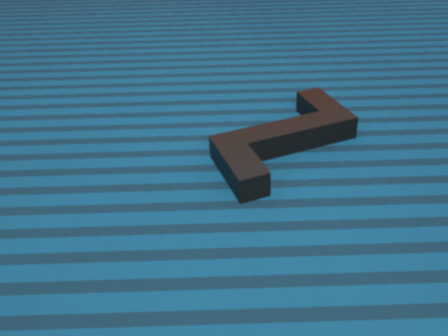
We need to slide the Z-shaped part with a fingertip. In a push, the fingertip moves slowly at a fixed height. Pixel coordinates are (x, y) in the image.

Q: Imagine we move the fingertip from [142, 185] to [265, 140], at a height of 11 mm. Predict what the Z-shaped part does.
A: It slides along with almost no turn.
